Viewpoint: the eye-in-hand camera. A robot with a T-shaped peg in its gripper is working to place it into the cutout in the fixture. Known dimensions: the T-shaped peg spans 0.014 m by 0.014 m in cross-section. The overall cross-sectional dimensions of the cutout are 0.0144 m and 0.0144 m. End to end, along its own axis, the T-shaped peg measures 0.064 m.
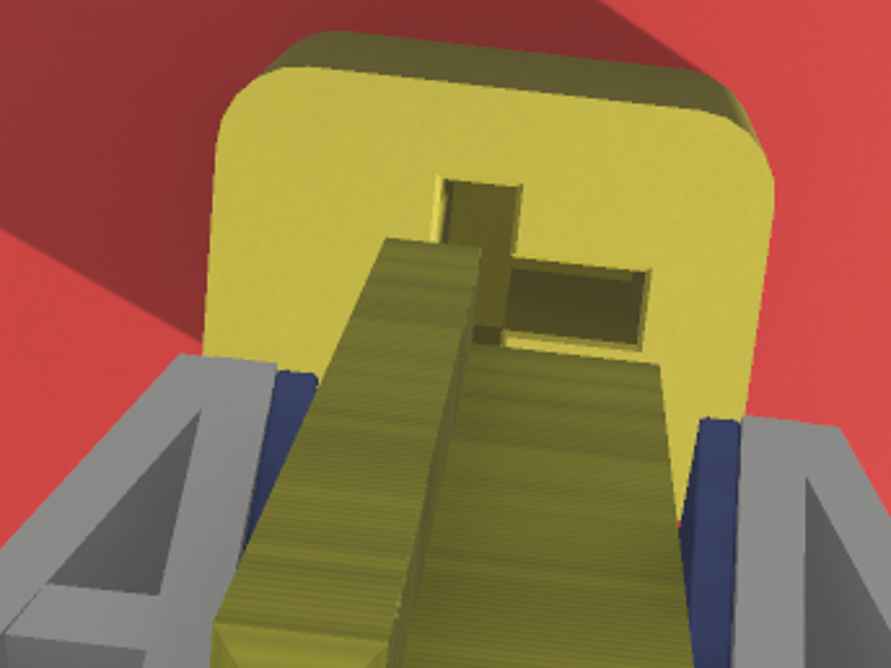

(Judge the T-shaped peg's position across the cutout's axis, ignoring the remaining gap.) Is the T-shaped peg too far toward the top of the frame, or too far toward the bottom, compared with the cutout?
Too far toward the top
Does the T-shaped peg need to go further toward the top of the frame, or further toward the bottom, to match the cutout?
Further toward the bottom
